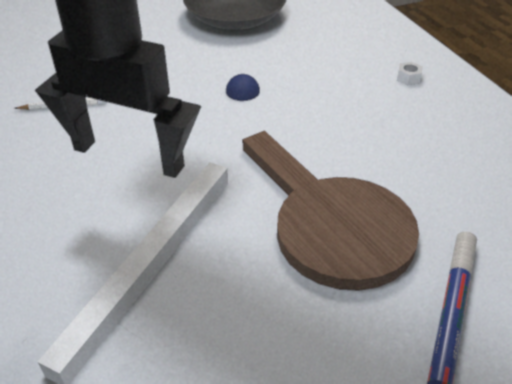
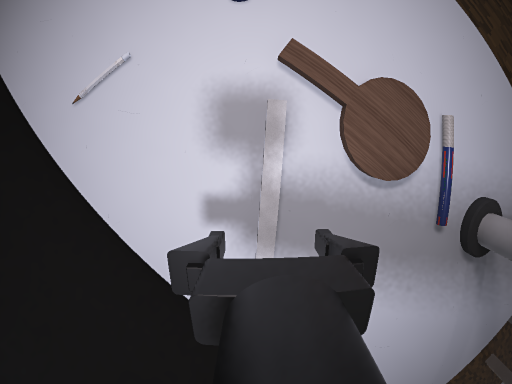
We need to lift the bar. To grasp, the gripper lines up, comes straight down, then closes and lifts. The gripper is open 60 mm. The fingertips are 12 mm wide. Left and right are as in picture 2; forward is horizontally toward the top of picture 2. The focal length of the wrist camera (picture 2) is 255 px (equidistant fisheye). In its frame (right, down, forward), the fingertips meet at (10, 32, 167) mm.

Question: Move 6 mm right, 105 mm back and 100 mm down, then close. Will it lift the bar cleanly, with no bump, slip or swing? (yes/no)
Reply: yes

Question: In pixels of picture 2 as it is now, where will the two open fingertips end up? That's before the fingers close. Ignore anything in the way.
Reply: (243, 293) and (294, 292)

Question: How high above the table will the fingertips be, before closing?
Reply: 7 mm

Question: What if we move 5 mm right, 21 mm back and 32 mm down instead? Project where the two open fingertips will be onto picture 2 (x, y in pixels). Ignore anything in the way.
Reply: (237, 251) and (310, 249)

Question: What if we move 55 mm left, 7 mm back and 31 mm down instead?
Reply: (164, 234) and (236, 235)

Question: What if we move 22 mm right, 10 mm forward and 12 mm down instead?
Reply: (258, 222) and (341, 220)

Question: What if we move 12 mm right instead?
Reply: (243, 241) and (332, 238)
